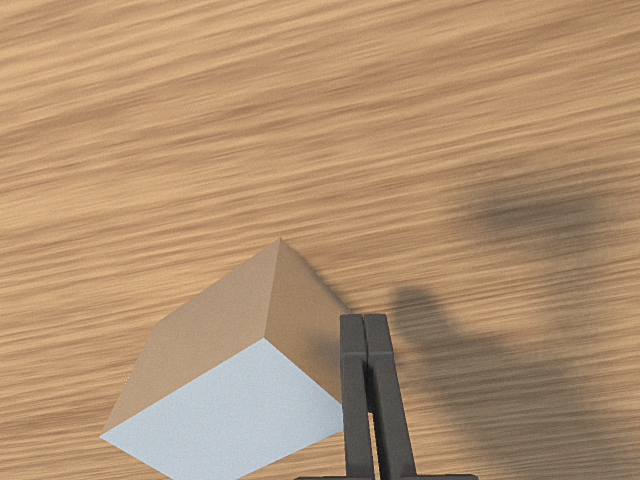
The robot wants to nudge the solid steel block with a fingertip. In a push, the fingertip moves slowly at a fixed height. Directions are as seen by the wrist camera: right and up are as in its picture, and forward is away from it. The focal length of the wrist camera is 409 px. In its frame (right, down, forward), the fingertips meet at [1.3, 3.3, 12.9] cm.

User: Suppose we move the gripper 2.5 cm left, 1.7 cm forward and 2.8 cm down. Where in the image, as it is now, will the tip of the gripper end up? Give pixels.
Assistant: [286, 410]

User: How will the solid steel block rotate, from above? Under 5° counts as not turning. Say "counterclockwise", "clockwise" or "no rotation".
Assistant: clockwise
